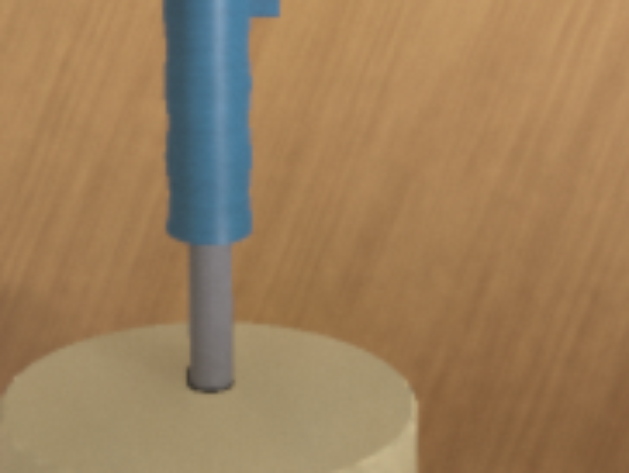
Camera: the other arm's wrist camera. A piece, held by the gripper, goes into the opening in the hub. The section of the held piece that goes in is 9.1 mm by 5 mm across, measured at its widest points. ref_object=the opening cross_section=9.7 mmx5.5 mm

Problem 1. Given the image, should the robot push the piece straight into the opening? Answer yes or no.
Yes. It's lined up and straight, so slide it straight in.

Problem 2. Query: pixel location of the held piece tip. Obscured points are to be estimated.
(211, 374)

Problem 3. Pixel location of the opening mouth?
(209, 376)

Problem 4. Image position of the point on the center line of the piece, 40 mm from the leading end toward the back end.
(207, 33)

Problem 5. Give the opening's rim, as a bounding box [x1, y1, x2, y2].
[185, 360, 234, 393]

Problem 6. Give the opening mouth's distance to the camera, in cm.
14.1 cm

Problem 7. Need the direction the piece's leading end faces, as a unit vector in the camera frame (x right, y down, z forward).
[0.01, 0.99, 0.15]

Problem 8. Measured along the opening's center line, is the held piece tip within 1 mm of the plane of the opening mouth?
yes

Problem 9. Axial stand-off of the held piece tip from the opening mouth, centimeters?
0.02 cm

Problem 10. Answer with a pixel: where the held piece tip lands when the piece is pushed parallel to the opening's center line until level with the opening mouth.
(211, 375)

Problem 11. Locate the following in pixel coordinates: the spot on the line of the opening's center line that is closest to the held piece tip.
(209, 375)

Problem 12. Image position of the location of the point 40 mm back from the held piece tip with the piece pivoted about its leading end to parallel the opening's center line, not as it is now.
(206, 33)

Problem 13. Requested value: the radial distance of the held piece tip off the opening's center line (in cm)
0.03 cm
